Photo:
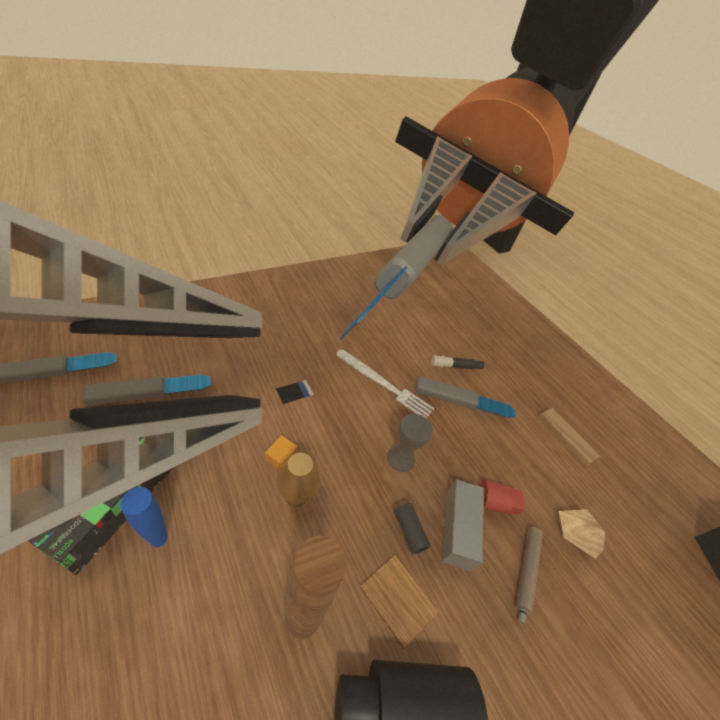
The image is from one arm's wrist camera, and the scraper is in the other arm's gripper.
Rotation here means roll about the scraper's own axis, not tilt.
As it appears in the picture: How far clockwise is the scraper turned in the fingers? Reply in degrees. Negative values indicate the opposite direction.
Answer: 14
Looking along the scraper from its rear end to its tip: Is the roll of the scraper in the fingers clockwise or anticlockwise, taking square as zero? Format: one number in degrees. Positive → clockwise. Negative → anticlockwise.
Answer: -14
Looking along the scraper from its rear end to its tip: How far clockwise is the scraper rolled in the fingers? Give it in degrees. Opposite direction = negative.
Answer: -14
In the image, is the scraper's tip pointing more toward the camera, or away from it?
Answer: toward
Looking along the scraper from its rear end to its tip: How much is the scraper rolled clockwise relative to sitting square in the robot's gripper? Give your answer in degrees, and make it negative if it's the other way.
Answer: -14
